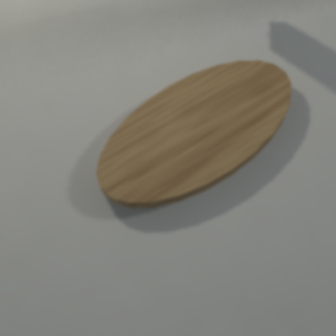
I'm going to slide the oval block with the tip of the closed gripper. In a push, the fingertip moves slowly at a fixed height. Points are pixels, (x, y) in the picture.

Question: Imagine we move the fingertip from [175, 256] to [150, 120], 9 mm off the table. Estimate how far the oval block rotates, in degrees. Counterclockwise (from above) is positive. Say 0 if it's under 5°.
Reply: -39
